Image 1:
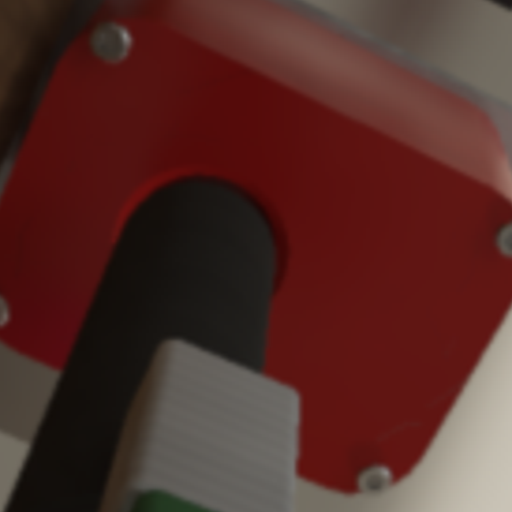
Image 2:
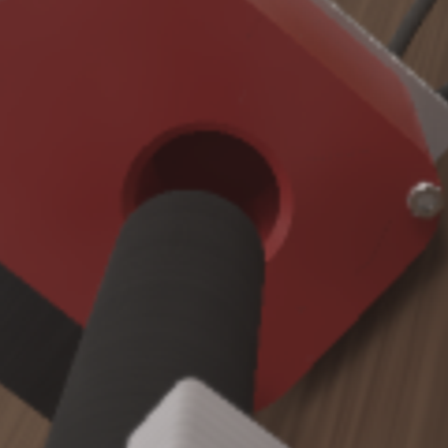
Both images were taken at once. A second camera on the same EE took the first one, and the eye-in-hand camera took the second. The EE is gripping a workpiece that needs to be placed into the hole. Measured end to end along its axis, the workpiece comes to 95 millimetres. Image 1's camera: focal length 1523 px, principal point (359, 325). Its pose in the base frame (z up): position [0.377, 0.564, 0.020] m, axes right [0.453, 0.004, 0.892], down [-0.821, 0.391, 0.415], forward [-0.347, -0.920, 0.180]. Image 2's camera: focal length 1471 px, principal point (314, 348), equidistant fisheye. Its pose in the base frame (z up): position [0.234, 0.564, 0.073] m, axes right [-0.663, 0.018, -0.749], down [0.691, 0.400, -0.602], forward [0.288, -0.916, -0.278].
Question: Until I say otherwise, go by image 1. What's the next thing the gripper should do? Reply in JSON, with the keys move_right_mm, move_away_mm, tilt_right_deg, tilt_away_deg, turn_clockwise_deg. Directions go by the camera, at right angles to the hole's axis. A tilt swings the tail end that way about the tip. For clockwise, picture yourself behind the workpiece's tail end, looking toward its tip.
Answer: {"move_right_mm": 0.4, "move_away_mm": 4.3, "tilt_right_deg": 0, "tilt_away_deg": 2, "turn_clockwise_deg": 0}
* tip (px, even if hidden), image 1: (196, 255)
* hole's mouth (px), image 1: (201, 250)
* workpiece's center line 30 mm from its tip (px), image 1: (176, 333)
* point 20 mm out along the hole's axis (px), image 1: (187, 299)
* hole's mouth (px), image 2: (206, 204)
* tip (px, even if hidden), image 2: (190, 259)
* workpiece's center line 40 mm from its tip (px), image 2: (164, 379)
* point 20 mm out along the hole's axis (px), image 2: (199, 248)
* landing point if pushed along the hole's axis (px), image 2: (195, 228)
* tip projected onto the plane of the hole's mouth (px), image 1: (205, 223)
